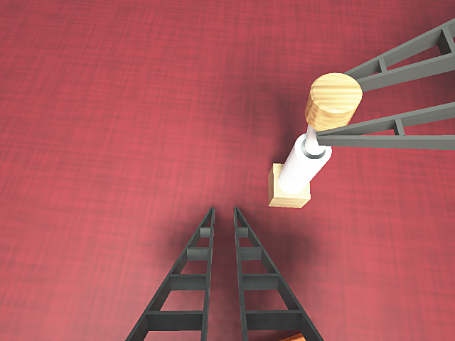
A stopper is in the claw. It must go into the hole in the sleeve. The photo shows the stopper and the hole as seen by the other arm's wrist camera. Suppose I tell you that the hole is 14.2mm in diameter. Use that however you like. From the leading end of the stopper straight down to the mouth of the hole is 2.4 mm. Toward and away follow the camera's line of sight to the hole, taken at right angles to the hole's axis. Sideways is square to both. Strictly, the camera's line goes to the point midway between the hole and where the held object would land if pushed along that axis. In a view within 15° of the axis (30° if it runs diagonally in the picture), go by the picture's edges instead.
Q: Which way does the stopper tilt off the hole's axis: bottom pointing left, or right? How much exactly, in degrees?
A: Right, 6 deg
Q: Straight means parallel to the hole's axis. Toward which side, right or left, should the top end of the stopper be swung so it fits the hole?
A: right
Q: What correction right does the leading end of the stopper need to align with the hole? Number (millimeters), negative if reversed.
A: -0.1
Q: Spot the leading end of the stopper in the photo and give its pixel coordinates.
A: [314, 146]
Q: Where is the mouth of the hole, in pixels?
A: [313, 148]
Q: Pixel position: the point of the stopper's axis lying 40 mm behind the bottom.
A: [332, 101]
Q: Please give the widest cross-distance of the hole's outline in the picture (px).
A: 26 px
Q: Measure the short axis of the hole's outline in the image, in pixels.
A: 22 px
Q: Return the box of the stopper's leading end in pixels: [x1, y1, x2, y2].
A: [304, 137, 324, 154]
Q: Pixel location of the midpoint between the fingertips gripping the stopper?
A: [314, 117]
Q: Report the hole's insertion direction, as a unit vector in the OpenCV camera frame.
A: [-0.01, 0.38, 0.93]
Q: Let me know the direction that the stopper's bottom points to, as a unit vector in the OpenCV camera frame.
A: [0.12, 0.38, 0.92]
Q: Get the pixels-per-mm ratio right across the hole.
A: 1.8
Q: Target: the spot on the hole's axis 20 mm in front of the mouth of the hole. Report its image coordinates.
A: [325, 129]
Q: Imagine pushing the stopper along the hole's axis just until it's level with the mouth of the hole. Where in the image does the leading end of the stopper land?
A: [313, 148]
